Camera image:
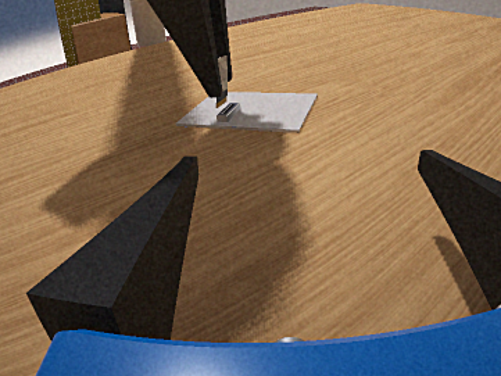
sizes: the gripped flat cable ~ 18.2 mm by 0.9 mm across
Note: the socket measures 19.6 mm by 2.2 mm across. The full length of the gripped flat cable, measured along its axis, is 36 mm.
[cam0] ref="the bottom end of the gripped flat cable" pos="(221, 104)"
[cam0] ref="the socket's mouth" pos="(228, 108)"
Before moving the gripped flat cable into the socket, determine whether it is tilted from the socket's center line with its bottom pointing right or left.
Left
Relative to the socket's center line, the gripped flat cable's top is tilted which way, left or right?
Right
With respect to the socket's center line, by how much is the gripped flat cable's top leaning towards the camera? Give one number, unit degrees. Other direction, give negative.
-0.8
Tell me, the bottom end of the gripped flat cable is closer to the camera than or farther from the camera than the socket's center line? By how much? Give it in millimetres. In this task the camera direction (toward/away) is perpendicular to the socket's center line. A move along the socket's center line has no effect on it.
Hard to tell from this view: probably between 9.0 mm closer and 4.0 mm farther. I'd look again from closer, or from another side.
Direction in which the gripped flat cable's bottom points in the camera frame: [-0.06, 0.94, 0.34]
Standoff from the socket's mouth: 2.9 mm
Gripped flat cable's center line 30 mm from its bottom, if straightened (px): (216, 65)
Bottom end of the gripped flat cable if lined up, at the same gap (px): (227, 104)
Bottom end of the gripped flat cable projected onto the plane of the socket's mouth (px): (222, 108)
